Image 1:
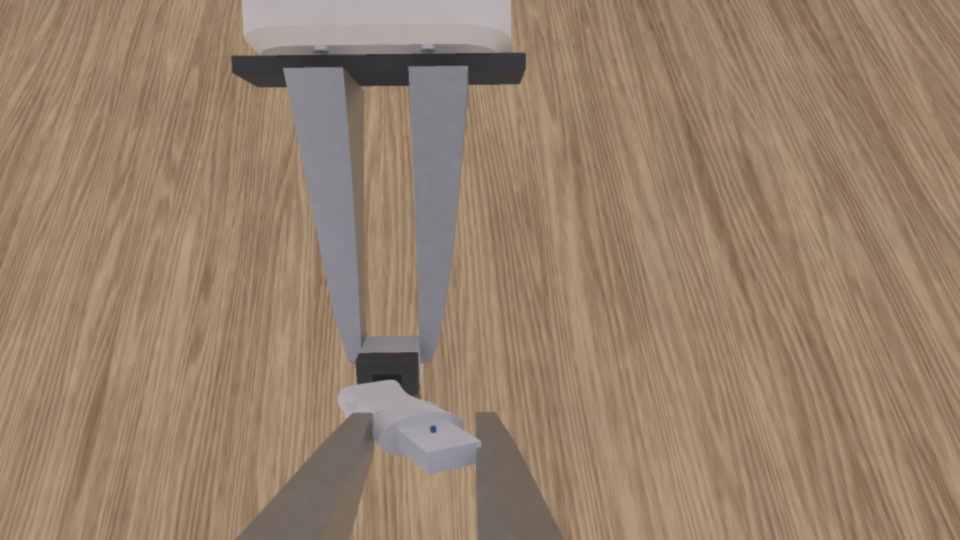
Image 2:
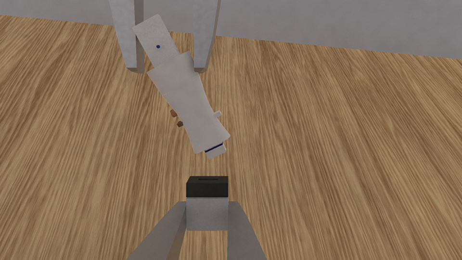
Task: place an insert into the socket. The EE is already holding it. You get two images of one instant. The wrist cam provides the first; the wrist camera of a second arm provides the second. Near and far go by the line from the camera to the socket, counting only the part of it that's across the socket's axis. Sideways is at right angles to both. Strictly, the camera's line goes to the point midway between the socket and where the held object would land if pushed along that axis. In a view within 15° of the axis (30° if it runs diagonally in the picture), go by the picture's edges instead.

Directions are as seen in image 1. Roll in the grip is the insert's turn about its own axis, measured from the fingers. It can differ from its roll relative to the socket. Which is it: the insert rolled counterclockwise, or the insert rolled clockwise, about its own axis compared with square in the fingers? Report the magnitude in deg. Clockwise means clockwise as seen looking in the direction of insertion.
3° counterclockwise
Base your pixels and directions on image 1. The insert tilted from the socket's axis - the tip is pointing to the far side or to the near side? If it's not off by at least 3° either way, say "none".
far side
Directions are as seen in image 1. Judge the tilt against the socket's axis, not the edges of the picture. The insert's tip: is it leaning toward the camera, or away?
away
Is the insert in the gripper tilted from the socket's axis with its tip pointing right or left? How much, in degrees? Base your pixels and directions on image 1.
20° left
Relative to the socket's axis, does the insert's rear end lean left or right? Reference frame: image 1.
right
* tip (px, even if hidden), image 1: (364, 391)
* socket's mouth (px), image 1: (386, 379)
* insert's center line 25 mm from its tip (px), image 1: (388, 408)
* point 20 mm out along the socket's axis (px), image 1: (378, 406)
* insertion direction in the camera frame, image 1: [-0.01, -0.24, 0.97]
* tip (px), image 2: (217, 154)
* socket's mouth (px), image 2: (208, 179)
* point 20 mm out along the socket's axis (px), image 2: (207, 141)
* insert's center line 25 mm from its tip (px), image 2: (194, 111)
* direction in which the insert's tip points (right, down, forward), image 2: [0.44, 0.86, 0.27]
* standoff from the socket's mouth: 13.3 mm
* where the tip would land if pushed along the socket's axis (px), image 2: (218, 180)
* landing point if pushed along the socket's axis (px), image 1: (371, 374)
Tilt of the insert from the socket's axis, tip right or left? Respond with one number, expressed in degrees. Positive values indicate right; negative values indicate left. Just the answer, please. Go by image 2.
27
